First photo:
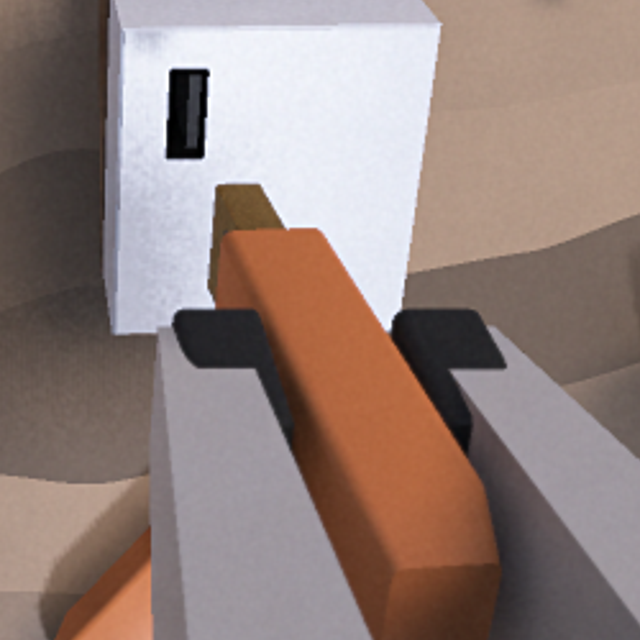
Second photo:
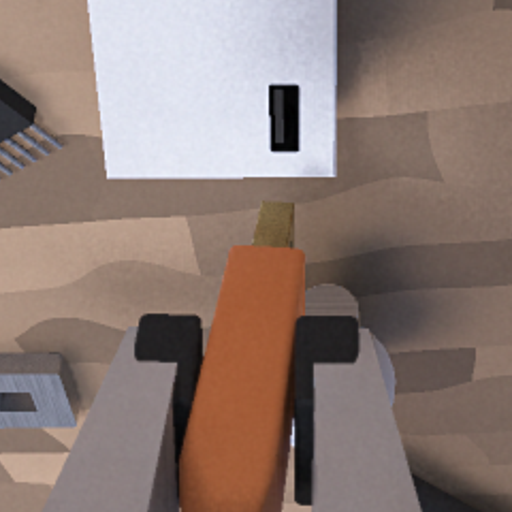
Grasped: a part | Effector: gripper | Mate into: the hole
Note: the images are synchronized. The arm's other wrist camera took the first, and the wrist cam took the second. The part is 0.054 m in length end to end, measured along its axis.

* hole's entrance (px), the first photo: [187, 114]
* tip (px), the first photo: [232, 235]
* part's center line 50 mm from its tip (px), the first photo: [415, 593]
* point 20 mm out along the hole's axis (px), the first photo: [210, 192]
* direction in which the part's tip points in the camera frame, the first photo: [-0.09, -0.43, 0.90]
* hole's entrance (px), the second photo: [284, 118]
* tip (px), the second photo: [277, 237]
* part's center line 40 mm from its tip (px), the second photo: [238, 456]
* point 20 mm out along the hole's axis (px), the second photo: [282, 184]
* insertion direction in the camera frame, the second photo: [0.00, -0.50, 0.87]
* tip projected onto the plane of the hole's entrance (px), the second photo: [281, 125]
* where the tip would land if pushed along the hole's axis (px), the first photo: [191, 105]
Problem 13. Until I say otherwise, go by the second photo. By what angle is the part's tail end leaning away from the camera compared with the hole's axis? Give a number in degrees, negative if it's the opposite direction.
1
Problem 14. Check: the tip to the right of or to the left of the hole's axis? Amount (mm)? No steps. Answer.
left, 0.4 mm
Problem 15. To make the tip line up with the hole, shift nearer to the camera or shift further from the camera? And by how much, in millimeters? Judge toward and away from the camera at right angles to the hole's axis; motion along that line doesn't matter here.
nearer, 1.3 mm
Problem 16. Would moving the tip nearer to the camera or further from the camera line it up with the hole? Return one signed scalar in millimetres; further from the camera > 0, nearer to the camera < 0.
-1.3
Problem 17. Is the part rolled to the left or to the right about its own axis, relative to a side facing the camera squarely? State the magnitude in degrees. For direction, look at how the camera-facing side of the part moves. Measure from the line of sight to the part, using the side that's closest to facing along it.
left, 8°
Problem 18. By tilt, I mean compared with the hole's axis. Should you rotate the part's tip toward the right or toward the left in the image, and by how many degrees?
Toward the left, 5°
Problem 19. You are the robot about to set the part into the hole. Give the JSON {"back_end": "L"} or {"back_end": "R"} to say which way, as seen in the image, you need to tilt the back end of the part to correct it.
{"back_end": "R"}
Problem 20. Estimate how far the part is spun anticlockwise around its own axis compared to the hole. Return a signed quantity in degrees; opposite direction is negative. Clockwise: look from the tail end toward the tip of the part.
-1
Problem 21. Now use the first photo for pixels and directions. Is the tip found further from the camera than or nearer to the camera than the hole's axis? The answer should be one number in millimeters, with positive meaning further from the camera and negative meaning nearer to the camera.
-1.1
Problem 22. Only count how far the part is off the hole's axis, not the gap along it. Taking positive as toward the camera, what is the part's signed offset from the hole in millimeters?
+1.1 mm
